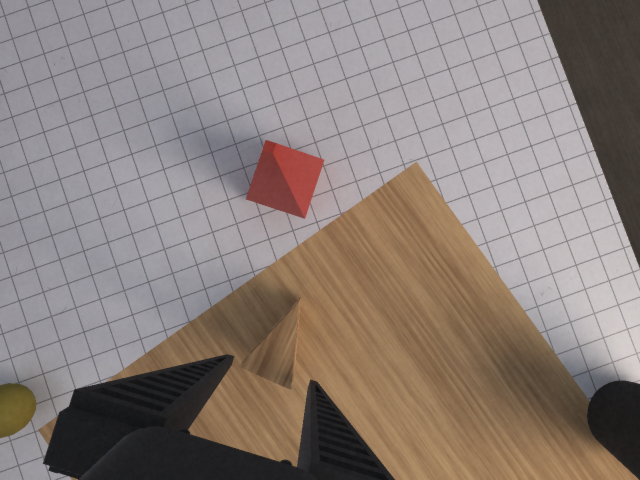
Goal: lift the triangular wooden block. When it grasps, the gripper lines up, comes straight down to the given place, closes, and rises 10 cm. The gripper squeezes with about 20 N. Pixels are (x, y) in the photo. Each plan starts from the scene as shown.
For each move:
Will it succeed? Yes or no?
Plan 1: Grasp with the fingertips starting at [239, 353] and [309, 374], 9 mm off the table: Yes
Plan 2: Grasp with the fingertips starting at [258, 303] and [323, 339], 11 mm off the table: Yes
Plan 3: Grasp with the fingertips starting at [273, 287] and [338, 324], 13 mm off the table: Yes
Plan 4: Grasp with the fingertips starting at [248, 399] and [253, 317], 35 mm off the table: No
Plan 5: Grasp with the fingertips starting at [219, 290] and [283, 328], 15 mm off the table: No
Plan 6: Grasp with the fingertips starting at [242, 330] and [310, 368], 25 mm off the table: Yes
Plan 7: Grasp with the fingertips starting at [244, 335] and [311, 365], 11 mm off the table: Yes
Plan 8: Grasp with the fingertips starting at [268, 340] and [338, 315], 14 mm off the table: No
